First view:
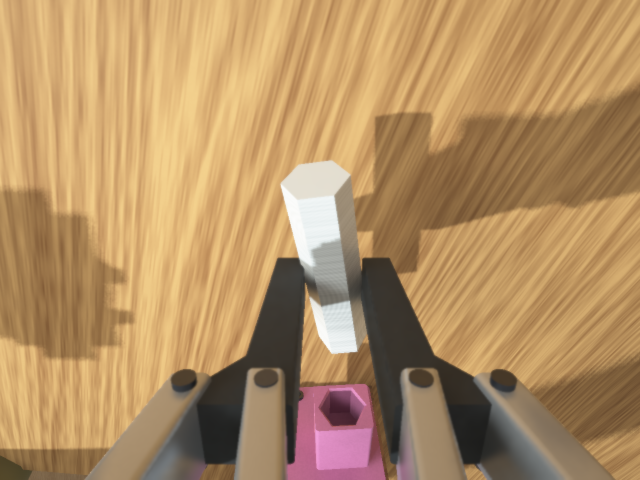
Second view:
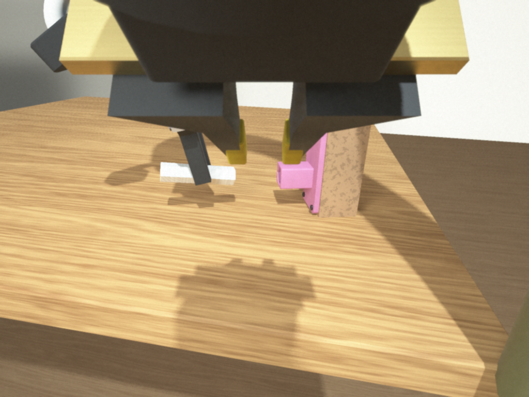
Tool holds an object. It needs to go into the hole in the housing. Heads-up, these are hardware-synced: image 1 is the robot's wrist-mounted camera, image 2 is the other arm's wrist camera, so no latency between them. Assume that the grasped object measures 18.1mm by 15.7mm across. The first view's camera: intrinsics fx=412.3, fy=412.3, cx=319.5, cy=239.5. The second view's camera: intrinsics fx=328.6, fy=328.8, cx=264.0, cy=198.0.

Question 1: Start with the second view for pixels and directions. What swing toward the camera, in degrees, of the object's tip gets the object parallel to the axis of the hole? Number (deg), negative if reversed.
10
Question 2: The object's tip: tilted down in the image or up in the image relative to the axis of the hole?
down
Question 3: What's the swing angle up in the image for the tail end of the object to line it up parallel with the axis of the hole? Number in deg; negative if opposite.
-4
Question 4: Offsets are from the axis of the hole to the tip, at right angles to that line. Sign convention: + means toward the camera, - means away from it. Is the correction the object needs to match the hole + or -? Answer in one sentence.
The correction is -.
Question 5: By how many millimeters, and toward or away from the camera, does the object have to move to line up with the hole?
0.9 mm away from the camera.
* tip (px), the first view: (343, 333)
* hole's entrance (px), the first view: (342, 406)
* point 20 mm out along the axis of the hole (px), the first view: (343, 377)
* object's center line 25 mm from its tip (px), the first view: (335, 290)
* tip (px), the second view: (233, 176)
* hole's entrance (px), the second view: (278, 175)
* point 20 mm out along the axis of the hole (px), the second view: (259, 175)
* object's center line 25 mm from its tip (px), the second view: (208, 174)
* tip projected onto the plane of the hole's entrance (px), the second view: (279, 175)
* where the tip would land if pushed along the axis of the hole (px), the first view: (340, 407)
